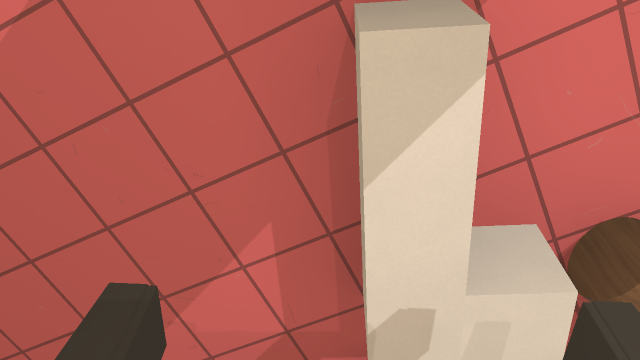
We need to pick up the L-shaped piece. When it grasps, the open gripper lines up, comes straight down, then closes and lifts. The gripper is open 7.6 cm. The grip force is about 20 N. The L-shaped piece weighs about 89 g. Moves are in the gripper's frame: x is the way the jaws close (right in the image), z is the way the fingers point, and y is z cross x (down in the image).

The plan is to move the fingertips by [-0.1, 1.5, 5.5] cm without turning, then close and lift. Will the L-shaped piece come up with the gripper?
No

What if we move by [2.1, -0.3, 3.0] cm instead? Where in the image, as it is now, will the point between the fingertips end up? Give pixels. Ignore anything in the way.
[451, 225]

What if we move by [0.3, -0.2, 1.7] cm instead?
[378, 259]
